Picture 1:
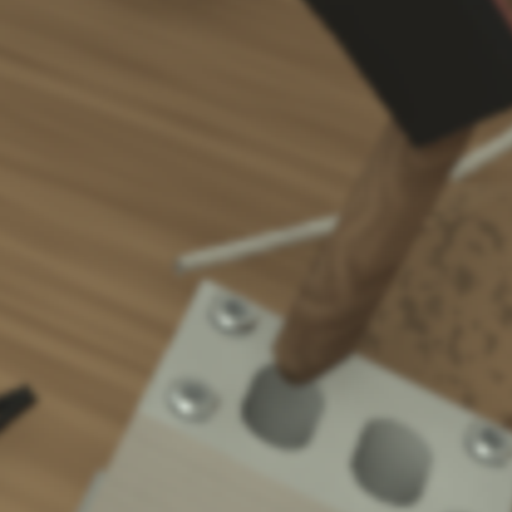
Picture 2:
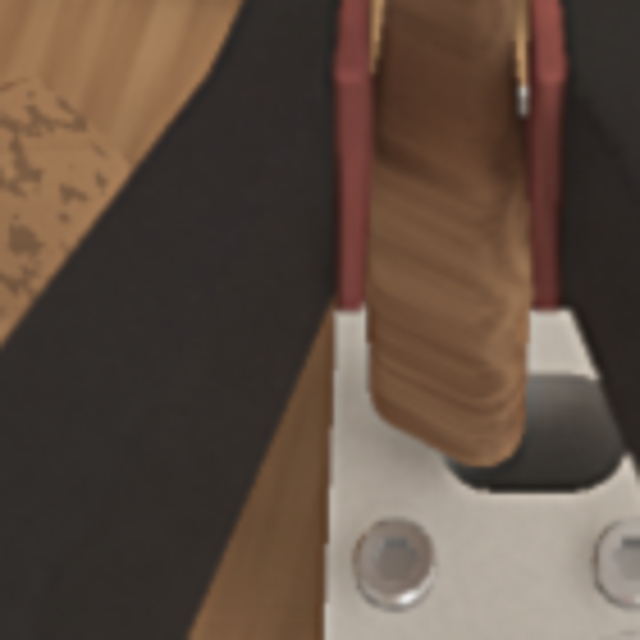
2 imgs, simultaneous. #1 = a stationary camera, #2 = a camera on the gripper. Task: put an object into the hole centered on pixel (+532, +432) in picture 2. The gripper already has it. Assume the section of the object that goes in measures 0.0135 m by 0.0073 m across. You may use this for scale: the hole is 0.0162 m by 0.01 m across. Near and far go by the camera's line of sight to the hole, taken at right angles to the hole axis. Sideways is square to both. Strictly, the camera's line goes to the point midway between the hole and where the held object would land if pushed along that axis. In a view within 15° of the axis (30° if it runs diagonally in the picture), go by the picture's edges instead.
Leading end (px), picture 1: [301, 370]
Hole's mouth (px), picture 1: [283, 406]
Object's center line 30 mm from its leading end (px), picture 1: [392, 200]
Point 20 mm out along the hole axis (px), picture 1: [343, 294]
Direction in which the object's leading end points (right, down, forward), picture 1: [-0.34, 0.77, 0.54]
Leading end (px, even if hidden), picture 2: [446, 424]
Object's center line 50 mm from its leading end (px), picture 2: [447, 126]
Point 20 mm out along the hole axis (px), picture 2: [539, 326]
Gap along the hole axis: 1 mm
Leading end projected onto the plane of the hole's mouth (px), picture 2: [446, 429]
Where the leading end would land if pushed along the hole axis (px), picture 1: [298, 375]
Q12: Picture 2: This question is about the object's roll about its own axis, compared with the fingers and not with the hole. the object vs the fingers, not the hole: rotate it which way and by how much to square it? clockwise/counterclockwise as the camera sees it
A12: counterclockwise, 27°
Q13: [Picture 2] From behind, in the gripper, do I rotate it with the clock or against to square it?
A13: against
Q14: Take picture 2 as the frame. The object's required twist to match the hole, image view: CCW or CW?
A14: CCW
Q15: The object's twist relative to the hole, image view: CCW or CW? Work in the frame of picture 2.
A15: CW
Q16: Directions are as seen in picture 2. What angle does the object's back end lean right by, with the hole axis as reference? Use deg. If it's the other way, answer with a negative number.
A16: 0
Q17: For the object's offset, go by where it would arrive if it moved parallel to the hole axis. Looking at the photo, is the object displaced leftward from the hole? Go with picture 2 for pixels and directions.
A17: Yes
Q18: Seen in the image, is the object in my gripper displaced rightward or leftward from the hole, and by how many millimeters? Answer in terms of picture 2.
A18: Leftward, 7 mm
